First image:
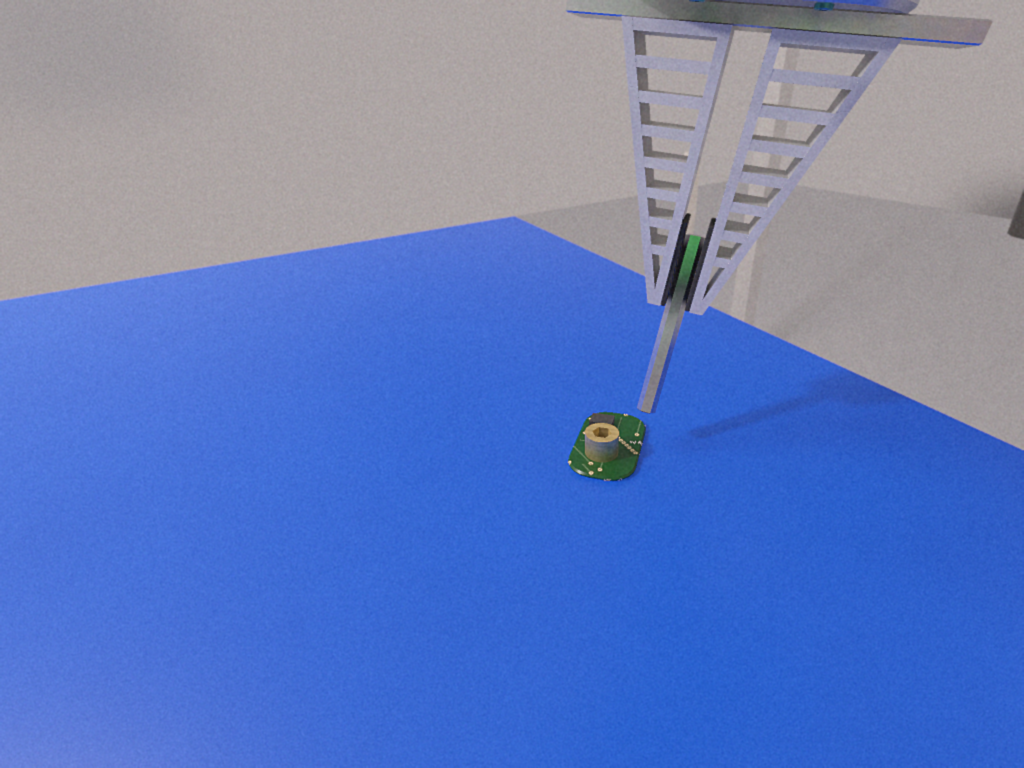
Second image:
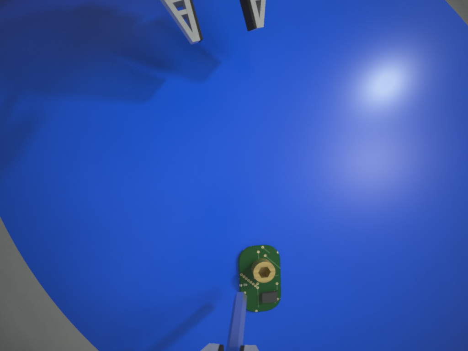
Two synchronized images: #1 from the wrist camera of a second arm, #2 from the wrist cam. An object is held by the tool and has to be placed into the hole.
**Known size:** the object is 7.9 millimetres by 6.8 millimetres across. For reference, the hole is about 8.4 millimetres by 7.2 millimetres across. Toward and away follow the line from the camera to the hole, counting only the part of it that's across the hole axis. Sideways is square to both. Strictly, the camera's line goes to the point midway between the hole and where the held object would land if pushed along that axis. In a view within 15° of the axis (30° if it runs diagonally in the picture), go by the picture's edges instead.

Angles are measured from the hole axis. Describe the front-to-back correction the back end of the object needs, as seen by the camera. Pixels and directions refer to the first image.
Leaning toward the camera
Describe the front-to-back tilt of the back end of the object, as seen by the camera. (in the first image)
Leaning away from the camera
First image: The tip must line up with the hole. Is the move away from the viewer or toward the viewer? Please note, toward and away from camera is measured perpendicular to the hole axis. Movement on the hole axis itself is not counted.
Toward
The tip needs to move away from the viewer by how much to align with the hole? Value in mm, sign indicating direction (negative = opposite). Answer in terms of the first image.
-9.9
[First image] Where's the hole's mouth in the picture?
(601, 432)
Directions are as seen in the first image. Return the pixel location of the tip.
(645, 411)
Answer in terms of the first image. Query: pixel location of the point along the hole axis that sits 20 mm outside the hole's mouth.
(602, 391)
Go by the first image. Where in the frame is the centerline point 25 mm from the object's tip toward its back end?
(661, 355)
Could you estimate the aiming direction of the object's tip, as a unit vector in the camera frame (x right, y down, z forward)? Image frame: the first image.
[-0.21, 0.95, 0.23]
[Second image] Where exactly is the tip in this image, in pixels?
(240, 295)
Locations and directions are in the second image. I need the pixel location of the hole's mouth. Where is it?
(264, 272)
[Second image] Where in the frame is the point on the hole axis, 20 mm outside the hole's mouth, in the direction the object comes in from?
(270, 281)
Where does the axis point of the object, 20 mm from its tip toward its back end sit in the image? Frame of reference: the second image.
(237, 318)
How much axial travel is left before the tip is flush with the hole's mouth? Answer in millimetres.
5.5 mm
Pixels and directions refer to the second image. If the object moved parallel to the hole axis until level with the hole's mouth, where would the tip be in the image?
(240, 292)
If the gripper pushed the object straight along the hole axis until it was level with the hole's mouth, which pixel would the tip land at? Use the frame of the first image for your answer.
(645, 421)
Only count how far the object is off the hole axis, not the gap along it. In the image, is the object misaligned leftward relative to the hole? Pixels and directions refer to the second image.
Yes
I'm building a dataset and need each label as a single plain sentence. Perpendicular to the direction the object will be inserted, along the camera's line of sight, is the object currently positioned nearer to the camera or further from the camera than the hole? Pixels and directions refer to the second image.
It is positioned further from the camera.
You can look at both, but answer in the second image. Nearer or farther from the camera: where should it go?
nearer
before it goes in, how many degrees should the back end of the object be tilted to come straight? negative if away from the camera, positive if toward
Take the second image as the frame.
+17°
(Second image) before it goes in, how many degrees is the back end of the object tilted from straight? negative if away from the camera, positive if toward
-17°
